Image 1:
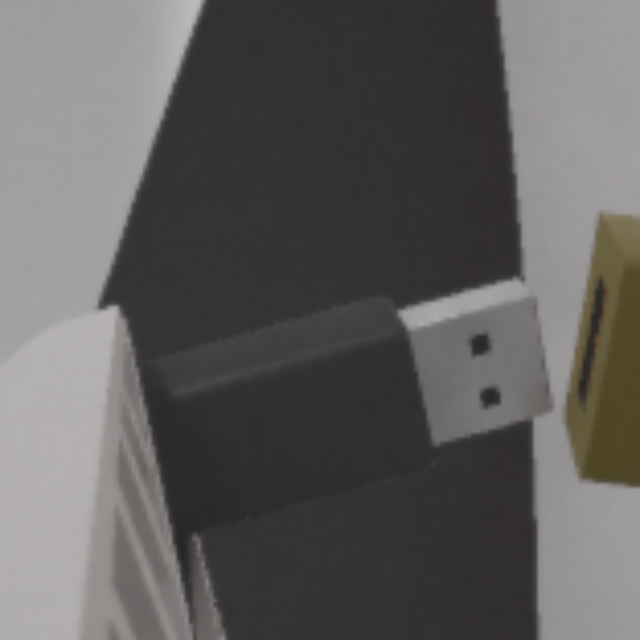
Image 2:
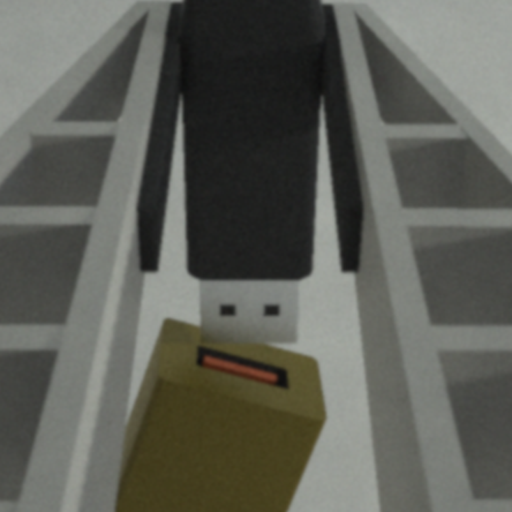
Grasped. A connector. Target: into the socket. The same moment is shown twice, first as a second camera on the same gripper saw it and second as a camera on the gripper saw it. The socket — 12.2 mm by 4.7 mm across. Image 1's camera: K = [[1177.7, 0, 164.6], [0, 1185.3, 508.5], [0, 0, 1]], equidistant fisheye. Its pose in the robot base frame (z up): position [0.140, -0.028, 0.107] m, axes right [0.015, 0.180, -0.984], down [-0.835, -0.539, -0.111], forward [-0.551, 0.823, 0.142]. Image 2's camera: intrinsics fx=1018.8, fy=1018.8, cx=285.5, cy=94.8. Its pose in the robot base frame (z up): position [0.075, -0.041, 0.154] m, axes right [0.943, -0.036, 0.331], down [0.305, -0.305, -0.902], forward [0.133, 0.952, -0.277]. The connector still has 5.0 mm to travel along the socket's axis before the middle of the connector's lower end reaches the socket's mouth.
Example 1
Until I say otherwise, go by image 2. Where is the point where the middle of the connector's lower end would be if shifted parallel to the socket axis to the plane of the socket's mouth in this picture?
(236,365)

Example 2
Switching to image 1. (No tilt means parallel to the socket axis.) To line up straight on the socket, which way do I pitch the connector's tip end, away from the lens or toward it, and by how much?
Toward the lens, 4°

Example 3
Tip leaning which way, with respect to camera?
Away from the camera.

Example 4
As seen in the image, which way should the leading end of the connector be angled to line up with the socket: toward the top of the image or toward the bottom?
bottom

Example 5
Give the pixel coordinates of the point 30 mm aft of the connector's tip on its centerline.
(222,433)

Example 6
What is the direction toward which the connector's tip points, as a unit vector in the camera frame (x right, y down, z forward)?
[0.96, -0.27, -0.13]

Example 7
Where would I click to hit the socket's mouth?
(591,343)

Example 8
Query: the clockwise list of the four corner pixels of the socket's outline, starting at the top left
(599,272), (607,290), (583,415), (576,392)

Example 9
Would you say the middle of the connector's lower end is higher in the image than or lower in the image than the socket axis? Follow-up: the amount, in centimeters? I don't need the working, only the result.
Lower, 0.07 cm

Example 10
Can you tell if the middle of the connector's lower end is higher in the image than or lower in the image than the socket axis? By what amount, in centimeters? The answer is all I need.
Lower, 0.07 cm

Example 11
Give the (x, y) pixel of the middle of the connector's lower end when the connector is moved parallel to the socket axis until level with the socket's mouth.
(590,351)

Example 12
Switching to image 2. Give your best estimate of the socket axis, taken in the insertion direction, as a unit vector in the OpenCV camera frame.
[-0.33, 0.90, 0.28]

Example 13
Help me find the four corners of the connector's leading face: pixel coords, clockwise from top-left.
(202,319), (296,320), (297,345), (200,345)

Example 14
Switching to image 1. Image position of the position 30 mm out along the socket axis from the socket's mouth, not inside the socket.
(267,307)

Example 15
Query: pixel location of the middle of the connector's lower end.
(537,345)

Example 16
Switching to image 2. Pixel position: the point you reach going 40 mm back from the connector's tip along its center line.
(252,47)

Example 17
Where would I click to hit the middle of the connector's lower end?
(249,332)

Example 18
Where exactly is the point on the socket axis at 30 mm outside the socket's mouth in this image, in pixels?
(323,157)

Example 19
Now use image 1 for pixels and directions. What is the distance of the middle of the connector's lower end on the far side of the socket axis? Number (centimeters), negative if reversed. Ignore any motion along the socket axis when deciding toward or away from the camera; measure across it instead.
0.03

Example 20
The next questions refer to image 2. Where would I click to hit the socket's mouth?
(242,367)
